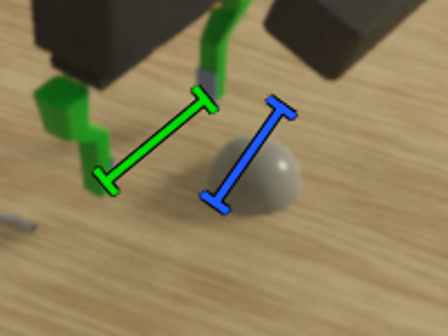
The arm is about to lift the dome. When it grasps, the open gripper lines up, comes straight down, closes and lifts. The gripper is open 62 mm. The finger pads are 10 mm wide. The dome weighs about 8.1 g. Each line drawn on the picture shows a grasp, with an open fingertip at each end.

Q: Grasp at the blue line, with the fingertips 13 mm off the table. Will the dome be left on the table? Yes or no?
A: Yes
